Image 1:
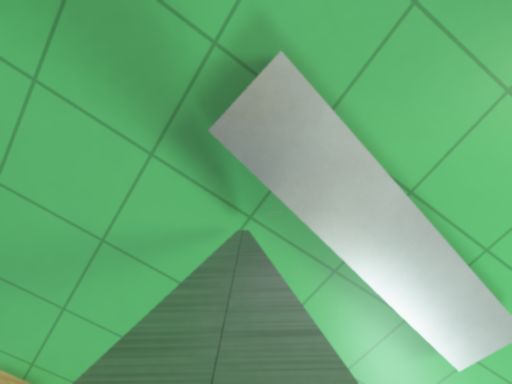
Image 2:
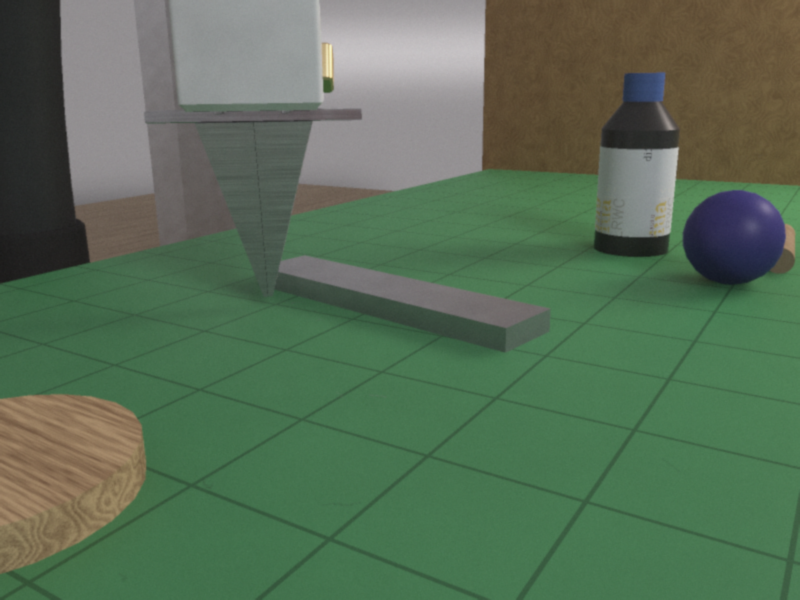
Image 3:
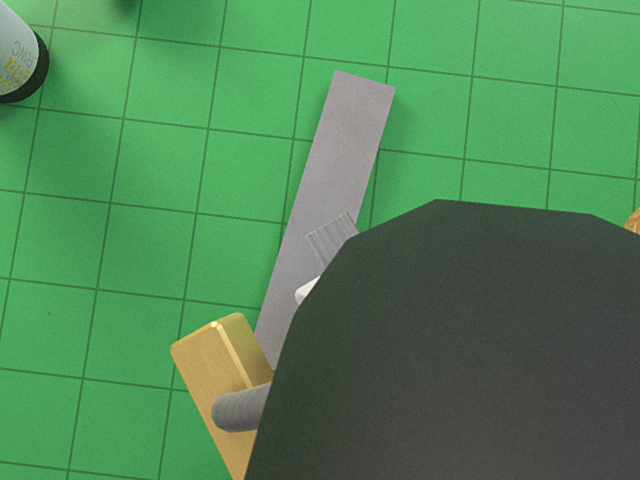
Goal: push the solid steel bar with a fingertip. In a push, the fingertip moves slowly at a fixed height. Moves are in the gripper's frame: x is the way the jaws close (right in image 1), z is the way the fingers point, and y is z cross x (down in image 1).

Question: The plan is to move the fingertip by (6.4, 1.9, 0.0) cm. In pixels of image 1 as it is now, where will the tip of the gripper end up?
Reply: (371, 262)

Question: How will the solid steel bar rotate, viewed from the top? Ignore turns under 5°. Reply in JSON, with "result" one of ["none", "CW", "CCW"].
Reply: {"result": "none"}

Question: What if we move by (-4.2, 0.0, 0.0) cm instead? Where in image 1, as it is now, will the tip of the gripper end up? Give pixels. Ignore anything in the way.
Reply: (158, 235)

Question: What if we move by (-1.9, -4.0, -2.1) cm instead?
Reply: (181, 165)

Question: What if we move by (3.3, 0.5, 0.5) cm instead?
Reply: (308, 234)

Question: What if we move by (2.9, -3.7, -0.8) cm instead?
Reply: (309, 160)
